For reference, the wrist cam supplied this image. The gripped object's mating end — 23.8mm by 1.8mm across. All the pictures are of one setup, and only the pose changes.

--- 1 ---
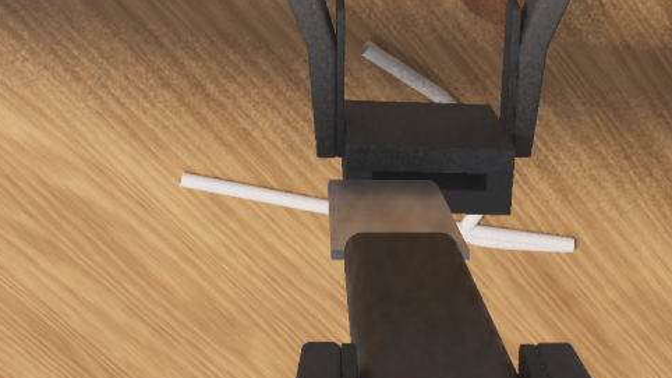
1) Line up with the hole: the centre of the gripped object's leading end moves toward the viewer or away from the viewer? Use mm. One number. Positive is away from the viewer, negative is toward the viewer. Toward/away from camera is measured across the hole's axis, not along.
2.9
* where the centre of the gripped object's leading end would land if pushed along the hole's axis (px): (380, 179)

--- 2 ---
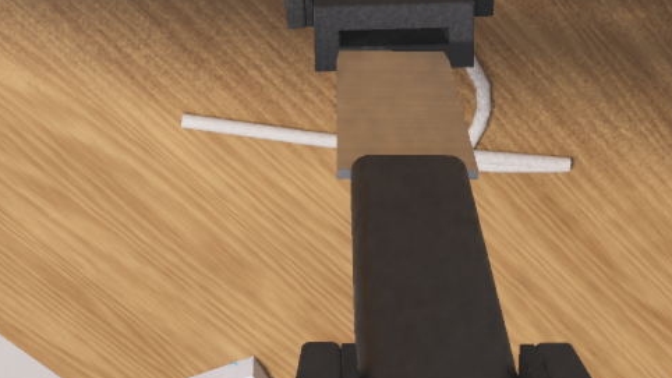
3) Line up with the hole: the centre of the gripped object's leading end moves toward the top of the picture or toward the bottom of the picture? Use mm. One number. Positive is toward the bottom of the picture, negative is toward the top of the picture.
0.9
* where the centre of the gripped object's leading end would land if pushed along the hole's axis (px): (385, 33)

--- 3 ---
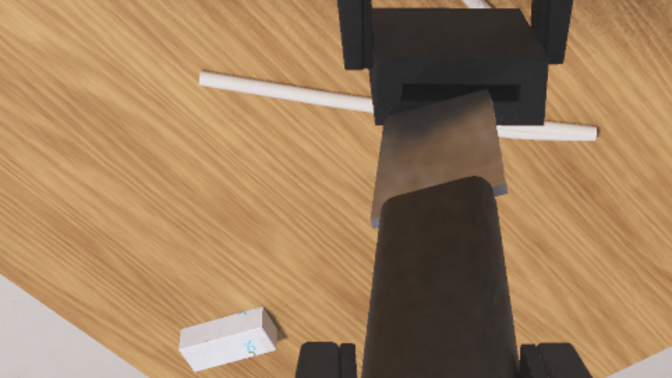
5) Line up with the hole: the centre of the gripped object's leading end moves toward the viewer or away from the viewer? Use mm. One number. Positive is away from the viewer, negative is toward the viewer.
-0.7
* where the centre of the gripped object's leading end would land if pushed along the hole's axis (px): (437, 103)

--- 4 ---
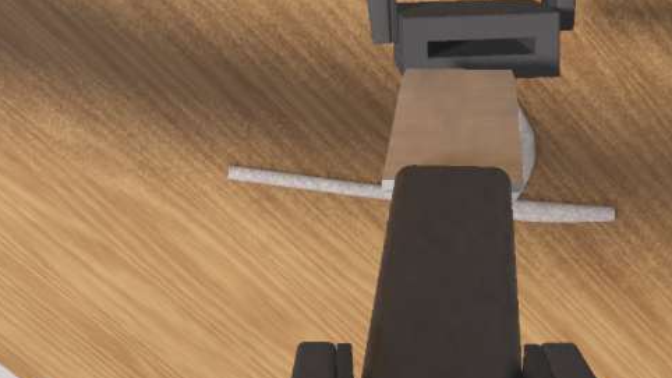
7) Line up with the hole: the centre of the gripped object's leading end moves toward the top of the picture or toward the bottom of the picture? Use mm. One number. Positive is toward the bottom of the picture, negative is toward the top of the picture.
-1.5
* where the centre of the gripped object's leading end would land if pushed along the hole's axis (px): (445, 54)

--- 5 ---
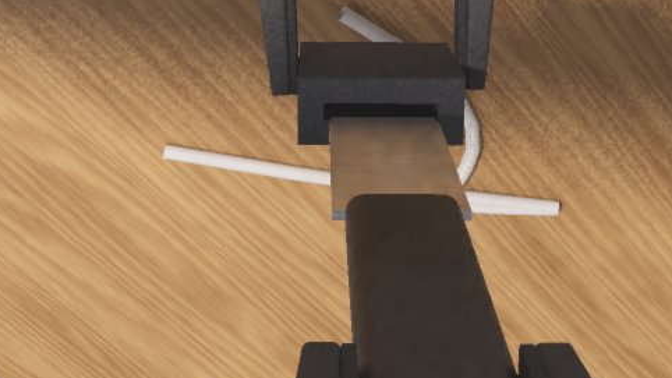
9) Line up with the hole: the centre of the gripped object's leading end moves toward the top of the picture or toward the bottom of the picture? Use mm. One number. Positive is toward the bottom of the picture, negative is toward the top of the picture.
0.0
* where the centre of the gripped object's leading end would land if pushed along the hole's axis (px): (381, 112)

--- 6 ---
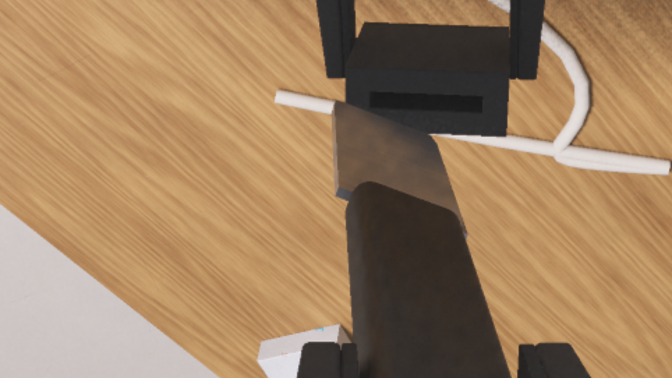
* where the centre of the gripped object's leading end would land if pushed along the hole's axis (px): (387, 100)

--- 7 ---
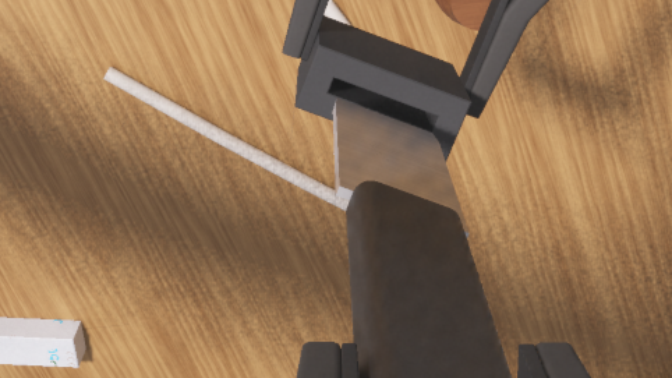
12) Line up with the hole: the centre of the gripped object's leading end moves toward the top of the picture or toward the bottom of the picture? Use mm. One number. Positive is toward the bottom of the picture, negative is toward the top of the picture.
0.2
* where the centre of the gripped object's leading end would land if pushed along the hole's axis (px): (381, 104)

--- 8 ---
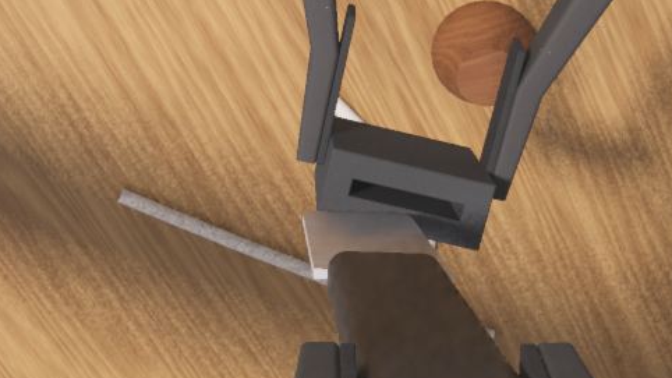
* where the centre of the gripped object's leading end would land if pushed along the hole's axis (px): (354, 212)
